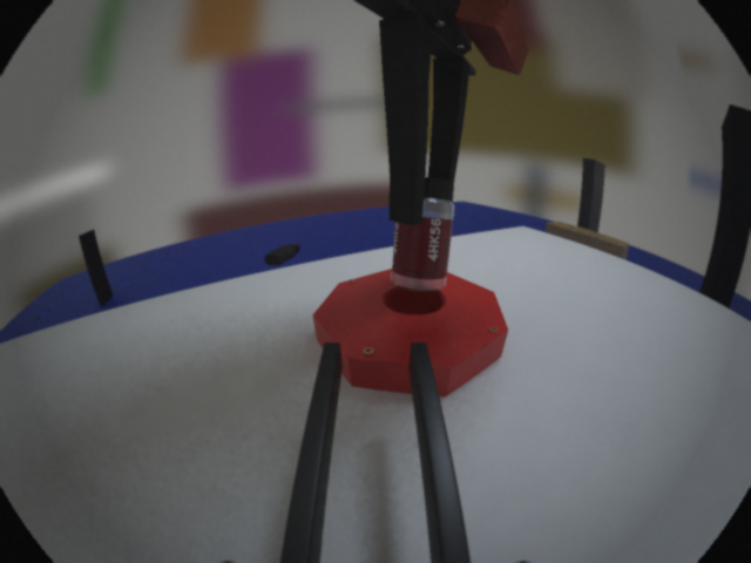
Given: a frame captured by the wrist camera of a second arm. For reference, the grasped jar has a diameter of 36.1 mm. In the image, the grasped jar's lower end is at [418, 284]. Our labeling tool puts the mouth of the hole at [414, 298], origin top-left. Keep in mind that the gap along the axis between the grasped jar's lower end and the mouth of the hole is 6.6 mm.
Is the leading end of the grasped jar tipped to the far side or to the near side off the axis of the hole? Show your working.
If it were straight, the grasped jar would be seen about 65° from end-on
It's seen about 74° from end-on
Its top leans 74 - 65 = 9° to the far side, so its leading end points to the near side
Answer: Near side
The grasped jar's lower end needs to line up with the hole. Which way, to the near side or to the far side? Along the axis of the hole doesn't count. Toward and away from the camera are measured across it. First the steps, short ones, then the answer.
Leading end at [418, 284], hole at [414, 298]
Gap along the axis ≈ 6.6 mm
Pushed straight in, it lands at [417, 293]
Its miss has a component of 5.3 px to the far side
Scale that way ≈ 0.69 px/mm
Offset = 5.3 / 0.69 = 7.7 mm
Answer: Near side
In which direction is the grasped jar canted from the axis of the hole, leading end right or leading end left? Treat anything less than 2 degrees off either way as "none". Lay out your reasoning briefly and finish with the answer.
Leading end at [418, 284]
50 mm back along its center line: [425, 207]
If it were straight, that would be at [419, 208]
The difference has a component of 6.0 px right
At about 1.62 px/mm, that's 6.0 / 1.62 = 3.7 mm
Its top leans asin(3.7 / 50) = 4° that way, so its leading end points left
Answer: Left
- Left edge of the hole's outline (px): [385, 297]
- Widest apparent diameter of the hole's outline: 58 px
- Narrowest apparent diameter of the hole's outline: 27 px
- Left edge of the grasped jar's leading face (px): [394, 281]
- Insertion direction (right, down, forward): [0.04, 0.91, 0.41]
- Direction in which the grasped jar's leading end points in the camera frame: [-0.06, 0.96, 0.27]
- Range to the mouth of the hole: 17.2 cm
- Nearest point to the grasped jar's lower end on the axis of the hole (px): [414, 289]
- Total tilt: 10 degrees
